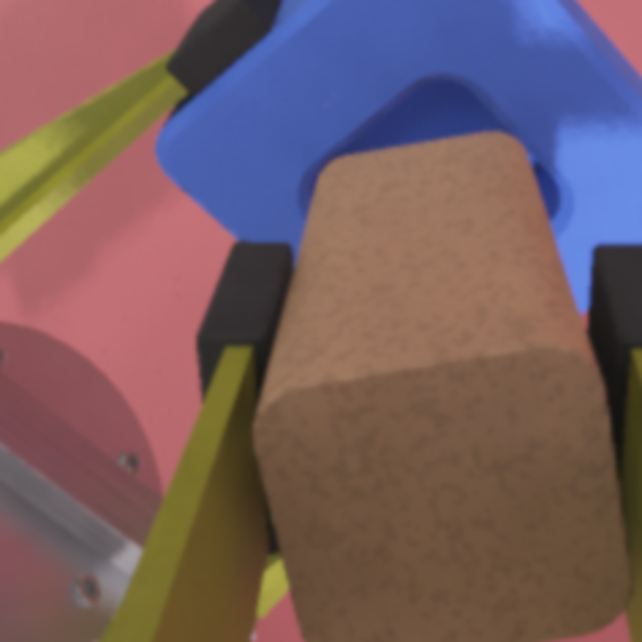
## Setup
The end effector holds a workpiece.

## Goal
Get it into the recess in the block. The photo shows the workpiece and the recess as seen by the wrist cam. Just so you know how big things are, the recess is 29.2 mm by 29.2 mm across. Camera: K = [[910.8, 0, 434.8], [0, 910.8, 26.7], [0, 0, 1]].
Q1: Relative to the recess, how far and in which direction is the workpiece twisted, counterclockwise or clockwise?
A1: It's twisted 31° clockwise.

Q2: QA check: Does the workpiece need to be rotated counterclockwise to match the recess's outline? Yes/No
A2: Yes

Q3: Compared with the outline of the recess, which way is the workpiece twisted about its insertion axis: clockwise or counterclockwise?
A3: It's twisted clockwise.

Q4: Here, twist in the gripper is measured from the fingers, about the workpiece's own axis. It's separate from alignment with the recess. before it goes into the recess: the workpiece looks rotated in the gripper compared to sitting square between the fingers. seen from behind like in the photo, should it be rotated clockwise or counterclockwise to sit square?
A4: clockwise

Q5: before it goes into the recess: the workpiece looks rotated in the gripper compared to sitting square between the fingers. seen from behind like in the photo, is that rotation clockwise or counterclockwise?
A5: counterclockwise

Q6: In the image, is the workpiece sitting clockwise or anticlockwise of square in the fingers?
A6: anticlockwise

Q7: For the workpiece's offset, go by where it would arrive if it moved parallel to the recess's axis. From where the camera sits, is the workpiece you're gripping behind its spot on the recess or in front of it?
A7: In front

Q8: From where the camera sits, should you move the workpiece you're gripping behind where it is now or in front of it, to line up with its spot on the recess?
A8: Behind

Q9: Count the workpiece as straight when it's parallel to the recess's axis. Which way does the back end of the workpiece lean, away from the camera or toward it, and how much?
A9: Toward the camera, 6 degrees.

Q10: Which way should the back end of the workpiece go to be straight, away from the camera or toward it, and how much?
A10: Away from the camera, 6 degrees.
